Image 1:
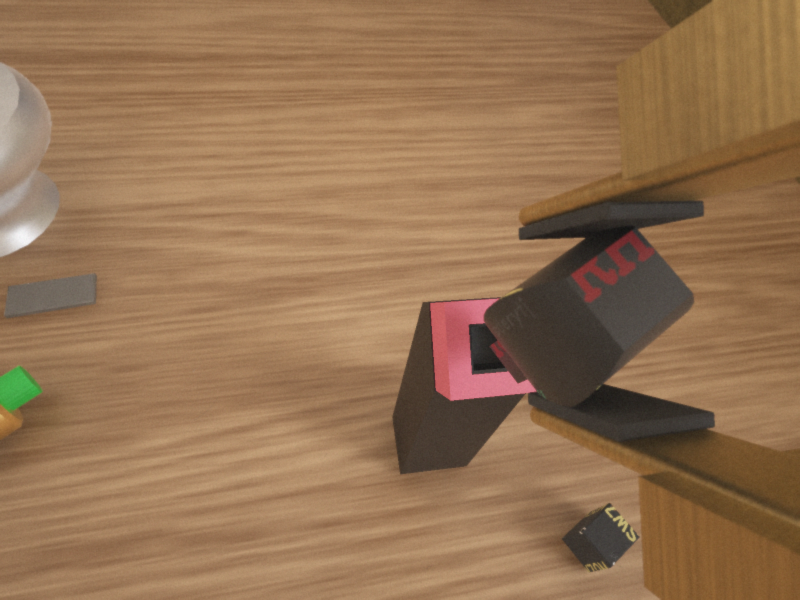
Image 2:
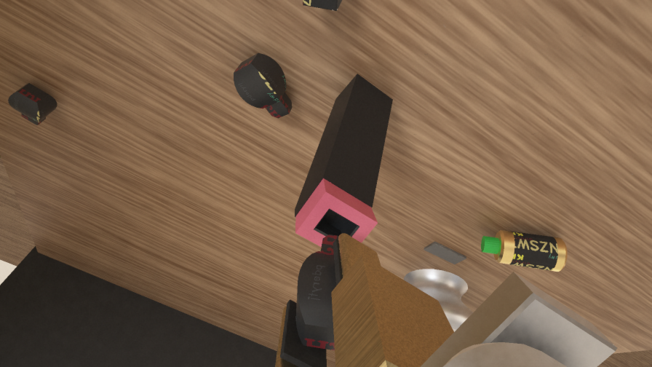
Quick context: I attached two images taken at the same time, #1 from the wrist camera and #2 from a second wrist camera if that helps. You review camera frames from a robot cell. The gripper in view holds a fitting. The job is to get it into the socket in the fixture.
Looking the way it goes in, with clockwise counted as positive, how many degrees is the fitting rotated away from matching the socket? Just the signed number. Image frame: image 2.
-30
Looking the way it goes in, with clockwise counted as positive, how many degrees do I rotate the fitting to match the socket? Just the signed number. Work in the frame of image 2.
+30
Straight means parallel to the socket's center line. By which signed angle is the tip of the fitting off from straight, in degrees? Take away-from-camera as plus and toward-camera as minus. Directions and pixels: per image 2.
-12°
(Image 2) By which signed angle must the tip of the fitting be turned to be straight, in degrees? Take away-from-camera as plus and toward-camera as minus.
+12°
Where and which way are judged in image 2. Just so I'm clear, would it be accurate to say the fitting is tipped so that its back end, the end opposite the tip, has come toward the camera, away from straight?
No
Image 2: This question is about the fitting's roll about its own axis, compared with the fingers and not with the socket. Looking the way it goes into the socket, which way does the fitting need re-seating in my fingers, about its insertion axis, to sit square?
Clockwise
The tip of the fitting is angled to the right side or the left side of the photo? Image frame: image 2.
It is angled to the right side.
